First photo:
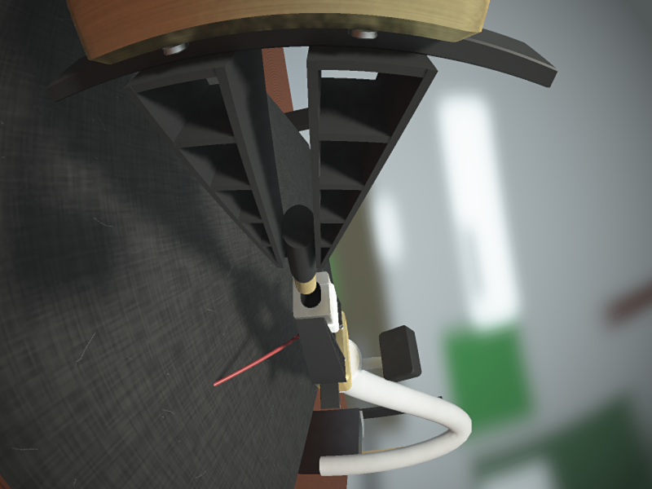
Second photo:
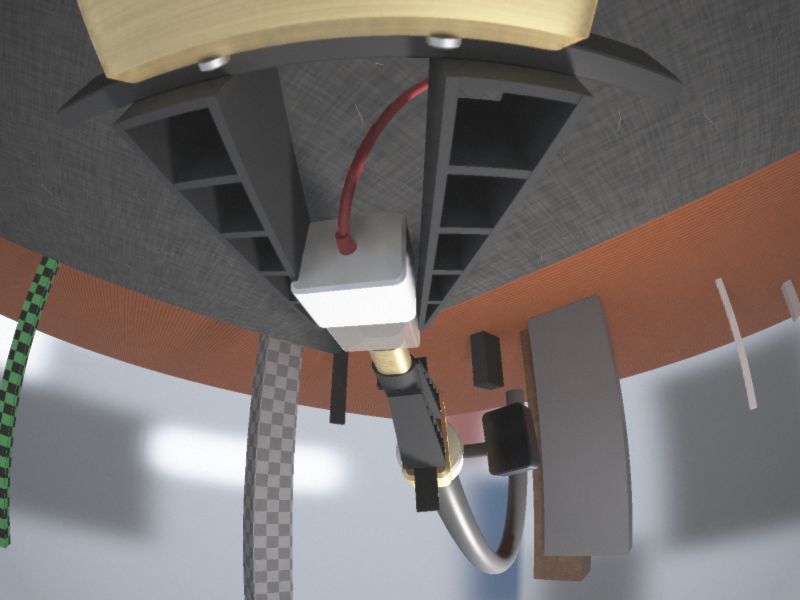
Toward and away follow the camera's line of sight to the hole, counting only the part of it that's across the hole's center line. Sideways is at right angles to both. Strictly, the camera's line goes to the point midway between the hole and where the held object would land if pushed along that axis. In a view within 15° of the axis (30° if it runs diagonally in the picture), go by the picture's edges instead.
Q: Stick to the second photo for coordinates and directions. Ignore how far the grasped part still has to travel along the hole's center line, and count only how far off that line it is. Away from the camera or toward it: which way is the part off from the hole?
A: away

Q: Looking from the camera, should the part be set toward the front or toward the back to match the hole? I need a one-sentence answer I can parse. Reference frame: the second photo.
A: It should be set toward the front.

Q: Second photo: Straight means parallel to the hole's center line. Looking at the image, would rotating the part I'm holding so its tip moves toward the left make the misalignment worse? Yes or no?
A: No

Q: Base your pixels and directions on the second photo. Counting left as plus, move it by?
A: -2 mm

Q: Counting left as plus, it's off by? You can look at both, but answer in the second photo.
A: 2 mm

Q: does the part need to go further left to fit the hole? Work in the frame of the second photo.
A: no

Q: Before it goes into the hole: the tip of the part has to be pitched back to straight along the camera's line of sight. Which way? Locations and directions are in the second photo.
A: Toward the lens
